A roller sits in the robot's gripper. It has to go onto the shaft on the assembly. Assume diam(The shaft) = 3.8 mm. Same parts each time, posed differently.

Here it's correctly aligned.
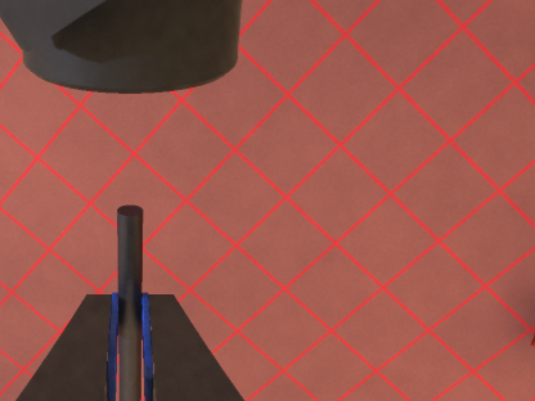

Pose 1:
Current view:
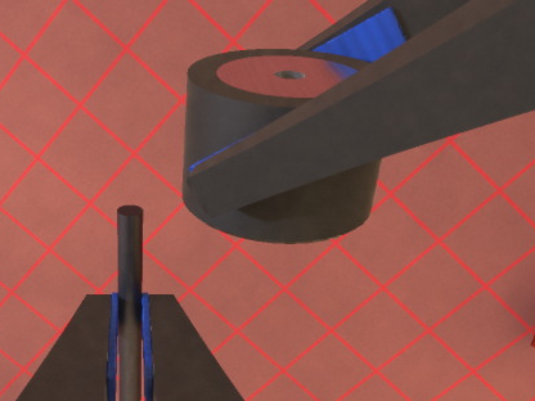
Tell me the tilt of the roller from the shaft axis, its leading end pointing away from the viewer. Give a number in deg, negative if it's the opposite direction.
0
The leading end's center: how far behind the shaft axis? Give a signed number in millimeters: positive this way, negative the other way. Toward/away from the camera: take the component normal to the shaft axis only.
4.7

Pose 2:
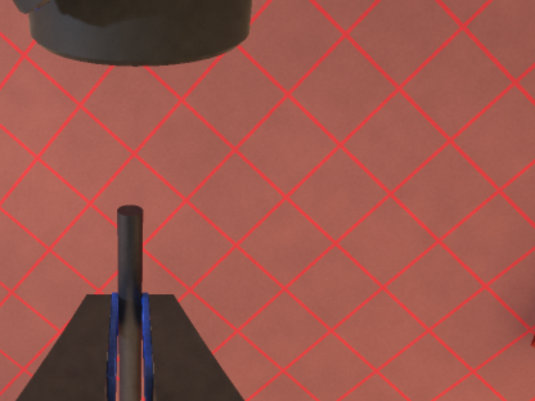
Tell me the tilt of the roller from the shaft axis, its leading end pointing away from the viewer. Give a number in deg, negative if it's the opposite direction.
2
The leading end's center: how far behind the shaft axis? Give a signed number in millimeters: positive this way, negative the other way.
-0.3

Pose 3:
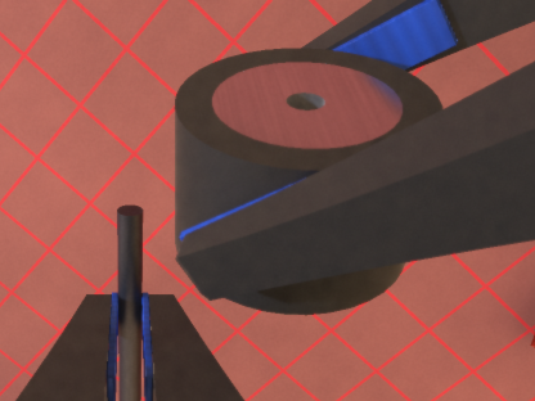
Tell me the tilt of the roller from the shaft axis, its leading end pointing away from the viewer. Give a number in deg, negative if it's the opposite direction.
9
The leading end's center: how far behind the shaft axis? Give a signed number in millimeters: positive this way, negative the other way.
-15.8

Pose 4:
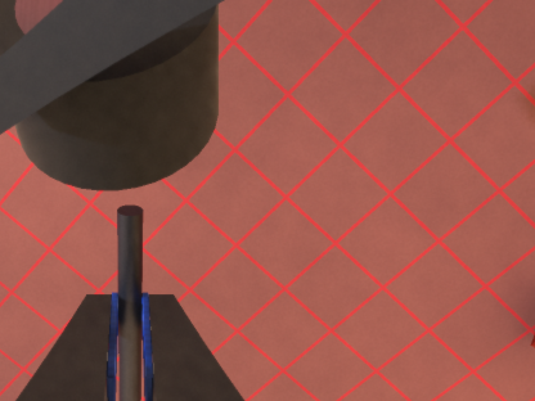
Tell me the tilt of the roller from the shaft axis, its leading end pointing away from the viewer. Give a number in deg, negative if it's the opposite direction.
26
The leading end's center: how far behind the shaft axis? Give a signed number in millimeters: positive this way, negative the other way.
1.4

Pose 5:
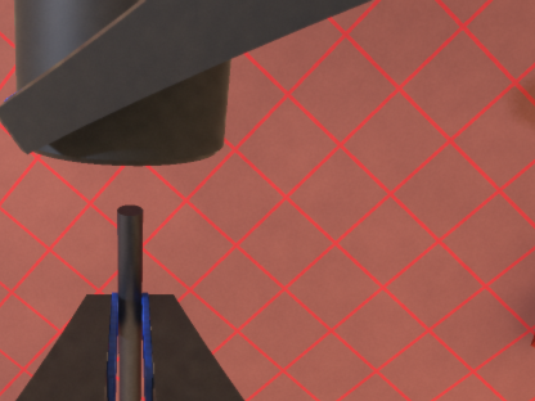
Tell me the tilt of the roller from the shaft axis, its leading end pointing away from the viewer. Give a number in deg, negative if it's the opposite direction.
-10
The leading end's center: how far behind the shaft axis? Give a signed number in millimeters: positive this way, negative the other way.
-2.4

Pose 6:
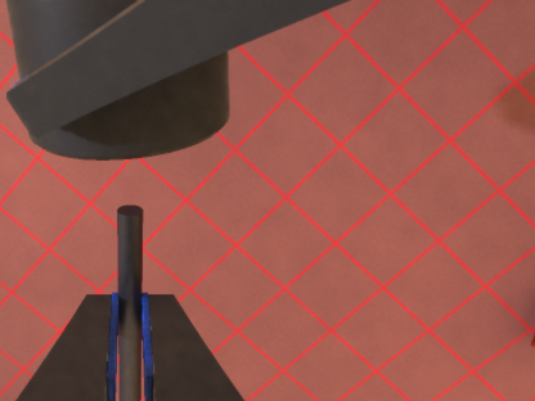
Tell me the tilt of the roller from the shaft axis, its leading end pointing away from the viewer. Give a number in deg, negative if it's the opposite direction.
-2
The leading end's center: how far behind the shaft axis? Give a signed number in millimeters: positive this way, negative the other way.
1.0

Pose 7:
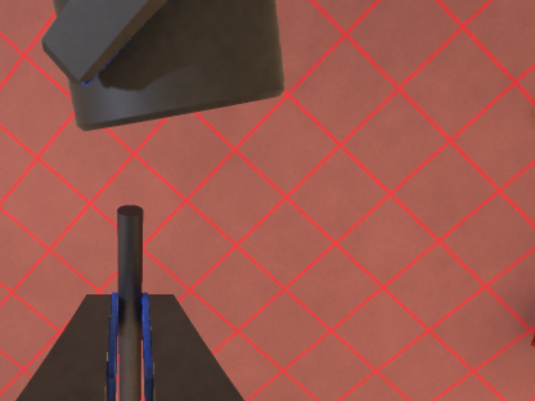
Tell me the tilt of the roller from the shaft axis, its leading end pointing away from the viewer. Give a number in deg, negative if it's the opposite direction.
-18
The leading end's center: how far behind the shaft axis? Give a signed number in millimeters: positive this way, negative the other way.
-2.1
